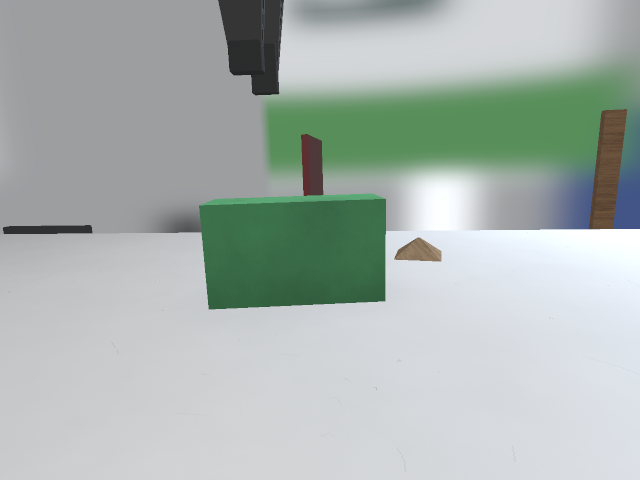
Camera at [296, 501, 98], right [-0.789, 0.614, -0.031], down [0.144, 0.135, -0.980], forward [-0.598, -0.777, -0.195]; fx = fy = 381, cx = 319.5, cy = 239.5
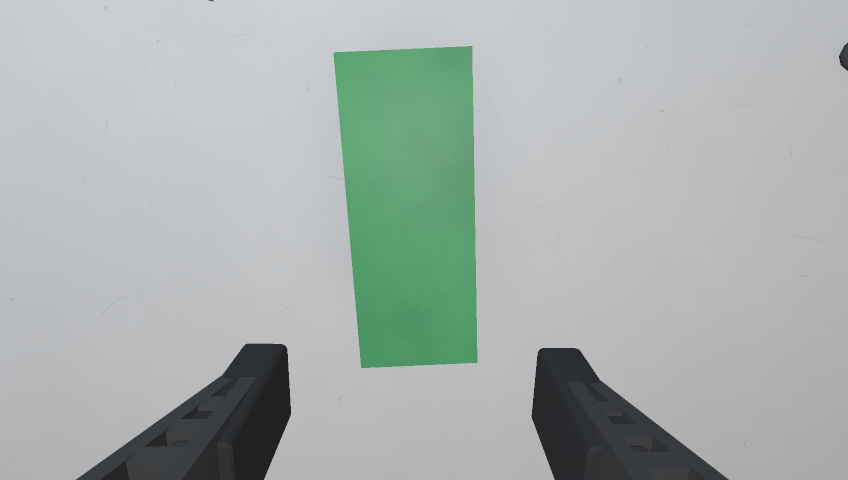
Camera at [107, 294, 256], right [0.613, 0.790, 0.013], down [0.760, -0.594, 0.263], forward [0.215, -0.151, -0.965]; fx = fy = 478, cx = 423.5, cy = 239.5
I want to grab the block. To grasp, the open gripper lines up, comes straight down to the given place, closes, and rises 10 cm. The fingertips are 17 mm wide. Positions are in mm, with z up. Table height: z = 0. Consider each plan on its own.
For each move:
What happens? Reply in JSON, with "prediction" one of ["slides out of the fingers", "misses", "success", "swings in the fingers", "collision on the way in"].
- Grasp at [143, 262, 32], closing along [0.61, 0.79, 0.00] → {"prediction": "success"}
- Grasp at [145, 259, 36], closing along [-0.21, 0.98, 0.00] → {"prediction": "collision on the way in"}
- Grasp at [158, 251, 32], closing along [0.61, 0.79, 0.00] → {"prediction": "success"}
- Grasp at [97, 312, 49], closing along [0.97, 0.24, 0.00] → {"prediction": "slides out of the fingers"}
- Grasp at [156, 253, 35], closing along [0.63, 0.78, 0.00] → {"prediction": "success"}
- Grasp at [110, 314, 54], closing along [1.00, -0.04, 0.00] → {"prediction": "slides out of the fingers"}
